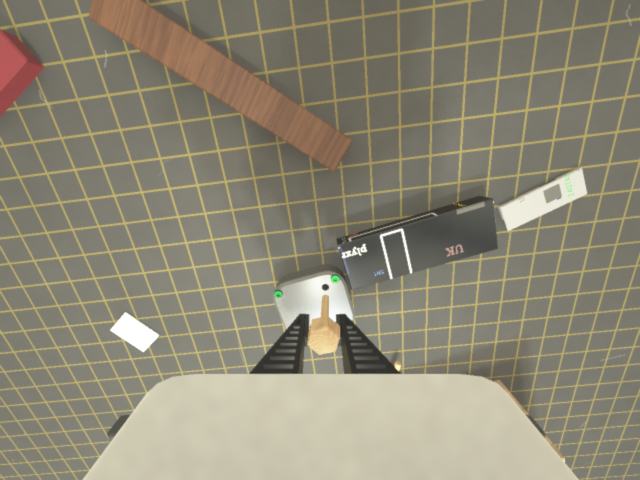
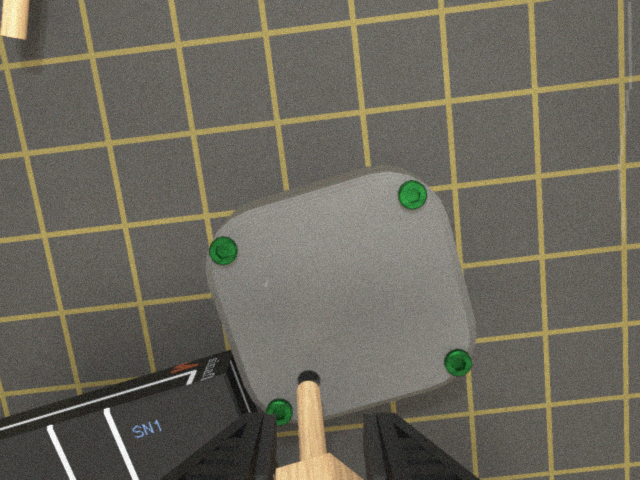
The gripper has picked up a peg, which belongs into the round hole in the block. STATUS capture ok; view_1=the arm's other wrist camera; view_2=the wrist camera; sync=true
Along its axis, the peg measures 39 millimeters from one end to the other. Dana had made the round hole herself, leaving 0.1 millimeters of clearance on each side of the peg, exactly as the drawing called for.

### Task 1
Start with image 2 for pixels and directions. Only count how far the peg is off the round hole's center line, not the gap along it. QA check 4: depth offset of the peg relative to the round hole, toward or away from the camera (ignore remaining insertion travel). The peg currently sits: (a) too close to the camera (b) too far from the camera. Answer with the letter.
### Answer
a
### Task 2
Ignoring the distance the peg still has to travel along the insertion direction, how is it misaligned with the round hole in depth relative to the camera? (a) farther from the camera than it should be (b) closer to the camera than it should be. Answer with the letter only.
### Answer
b
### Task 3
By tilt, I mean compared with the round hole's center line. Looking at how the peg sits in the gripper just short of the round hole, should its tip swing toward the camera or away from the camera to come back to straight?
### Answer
Its tip should swing 2° away from the camera.
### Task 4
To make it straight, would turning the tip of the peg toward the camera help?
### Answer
No
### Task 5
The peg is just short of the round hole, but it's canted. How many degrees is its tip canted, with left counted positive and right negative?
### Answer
+3°
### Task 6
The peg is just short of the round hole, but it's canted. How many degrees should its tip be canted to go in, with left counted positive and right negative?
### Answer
-3°
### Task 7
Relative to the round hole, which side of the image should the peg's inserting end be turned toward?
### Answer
Right
